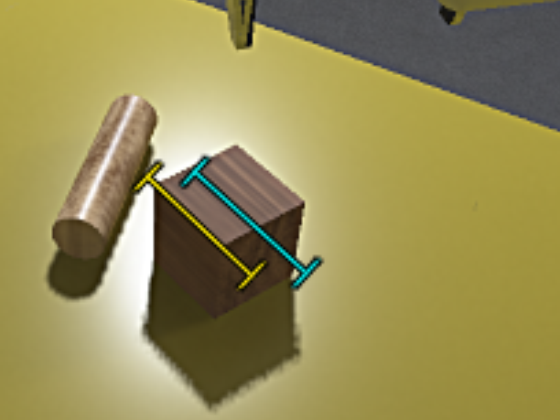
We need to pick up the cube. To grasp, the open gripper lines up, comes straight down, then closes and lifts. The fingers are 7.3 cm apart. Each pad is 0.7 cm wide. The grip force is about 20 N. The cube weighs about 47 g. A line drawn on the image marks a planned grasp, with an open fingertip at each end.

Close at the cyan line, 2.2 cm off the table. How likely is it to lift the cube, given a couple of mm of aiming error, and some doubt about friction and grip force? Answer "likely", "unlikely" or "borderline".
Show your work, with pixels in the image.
Open fingertips: [194, 171] and [306, 273]
Way in: clear.
The fingers overlap it by 2.0 cm from their tips.
Width at the pads: 4.2 cm
Once gripped, the pads press on it head-on.
Weight: about 47 g
Center of mass: [225, 230], 1.1 cm horizontally from the middle of where it's gripped
The pads can hold that.
Answer: likely
